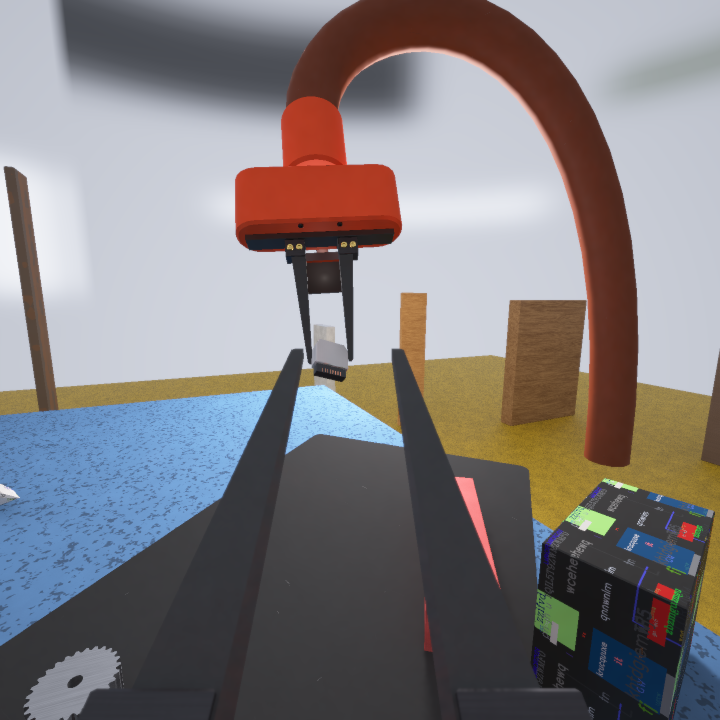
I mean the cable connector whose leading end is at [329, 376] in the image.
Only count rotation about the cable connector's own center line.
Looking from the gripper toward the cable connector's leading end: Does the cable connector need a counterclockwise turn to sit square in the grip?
No
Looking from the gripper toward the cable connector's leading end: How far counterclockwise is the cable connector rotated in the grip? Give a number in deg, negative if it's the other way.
24
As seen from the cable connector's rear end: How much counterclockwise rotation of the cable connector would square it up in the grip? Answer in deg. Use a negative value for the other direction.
-24
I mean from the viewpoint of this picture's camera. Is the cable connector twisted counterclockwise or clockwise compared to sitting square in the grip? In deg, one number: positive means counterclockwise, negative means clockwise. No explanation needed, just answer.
-24
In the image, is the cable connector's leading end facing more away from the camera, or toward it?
Toward
